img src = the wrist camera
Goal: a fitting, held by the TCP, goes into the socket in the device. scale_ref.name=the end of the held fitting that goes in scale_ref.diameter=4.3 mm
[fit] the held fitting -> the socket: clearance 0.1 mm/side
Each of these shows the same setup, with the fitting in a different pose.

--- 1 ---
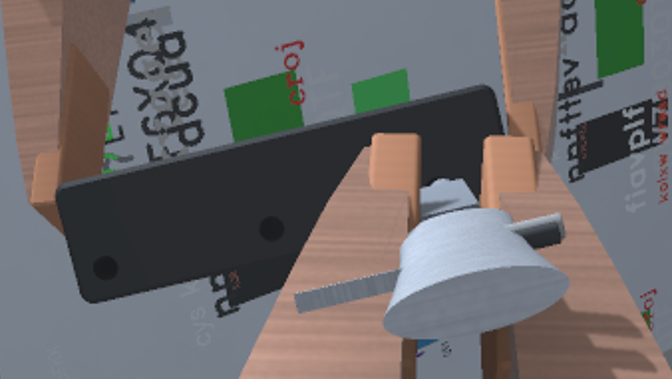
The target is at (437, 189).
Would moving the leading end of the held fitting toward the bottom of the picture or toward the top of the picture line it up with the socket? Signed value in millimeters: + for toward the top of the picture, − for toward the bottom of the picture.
-2
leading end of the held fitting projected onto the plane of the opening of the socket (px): (440, 180)

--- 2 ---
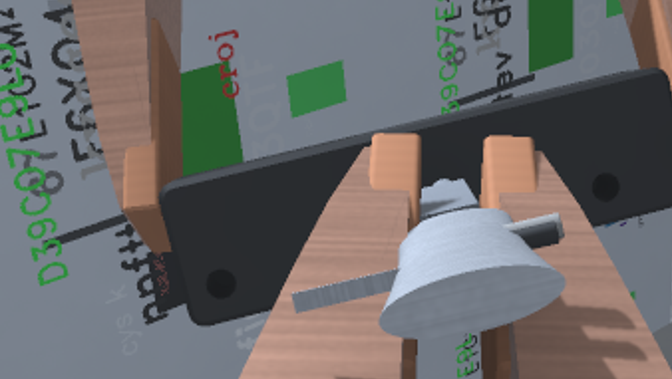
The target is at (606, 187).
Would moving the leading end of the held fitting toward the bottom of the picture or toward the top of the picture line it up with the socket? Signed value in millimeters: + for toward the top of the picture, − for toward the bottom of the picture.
0
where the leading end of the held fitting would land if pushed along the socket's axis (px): (442, 191)

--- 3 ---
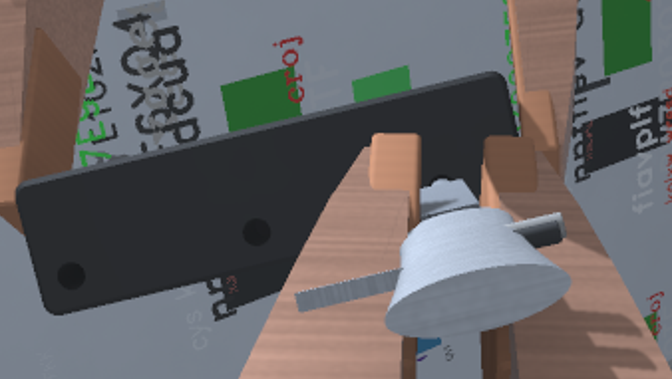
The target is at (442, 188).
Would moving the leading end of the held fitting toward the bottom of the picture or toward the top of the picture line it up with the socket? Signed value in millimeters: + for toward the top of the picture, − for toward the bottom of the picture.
0
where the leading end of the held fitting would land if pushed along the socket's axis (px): (441, 188)

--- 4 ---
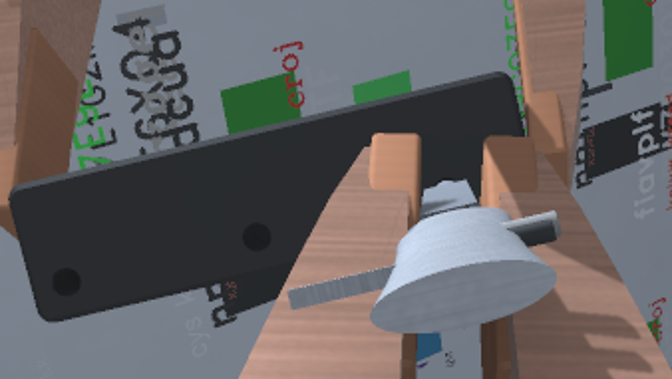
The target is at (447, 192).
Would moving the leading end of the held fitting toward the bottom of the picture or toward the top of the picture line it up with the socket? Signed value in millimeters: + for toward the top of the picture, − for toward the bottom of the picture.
0
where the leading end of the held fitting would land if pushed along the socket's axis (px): (447, 191)

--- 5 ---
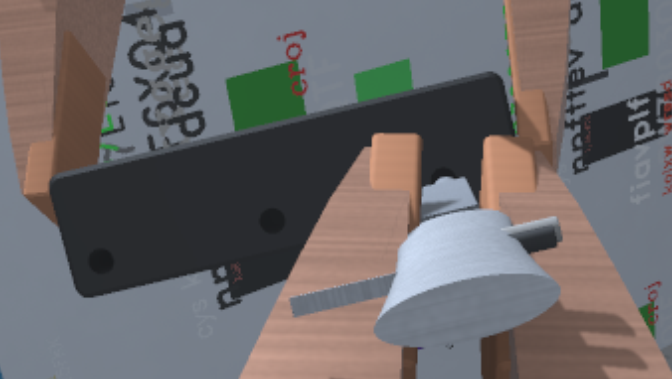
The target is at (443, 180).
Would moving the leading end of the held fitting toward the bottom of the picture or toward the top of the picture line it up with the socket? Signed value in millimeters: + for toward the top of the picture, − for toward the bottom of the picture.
0
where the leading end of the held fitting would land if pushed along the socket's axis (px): (443, 180)

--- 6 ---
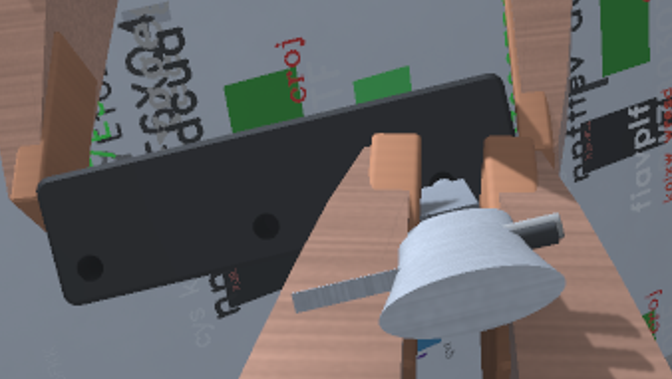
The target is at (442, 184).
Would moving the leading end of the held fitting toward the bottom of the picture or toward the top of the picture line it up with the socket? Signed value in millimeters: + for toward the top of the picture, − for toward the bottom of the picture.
0
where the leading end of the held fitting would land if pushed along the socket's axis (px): (442, 184)

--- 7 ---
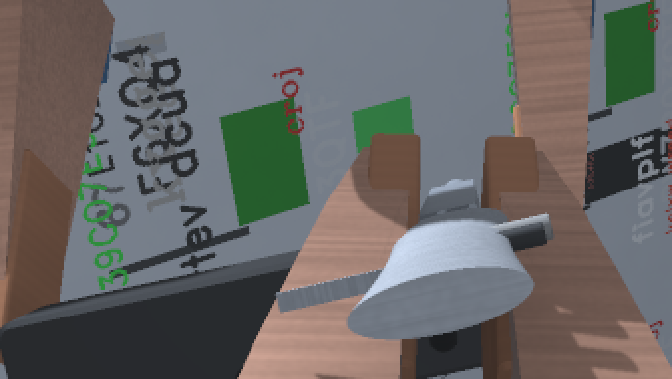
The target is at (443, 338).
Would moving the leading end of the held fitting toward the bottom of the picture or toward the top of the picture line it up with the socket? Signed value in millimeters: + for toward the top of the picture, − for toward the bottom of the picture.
-24
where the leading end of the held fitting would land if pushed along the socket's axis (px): (457, 191)

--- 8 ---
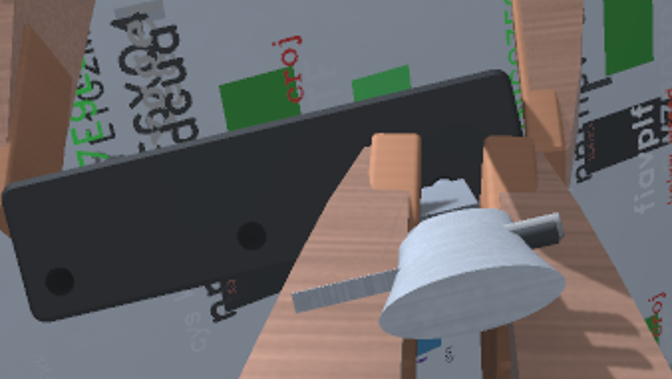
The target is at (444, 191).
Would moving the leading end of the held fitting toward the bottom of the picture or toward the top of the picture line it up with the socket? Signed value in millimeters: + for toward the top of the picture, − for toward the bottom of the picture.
0
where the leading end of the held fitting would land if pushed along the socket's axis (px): (444, 191)
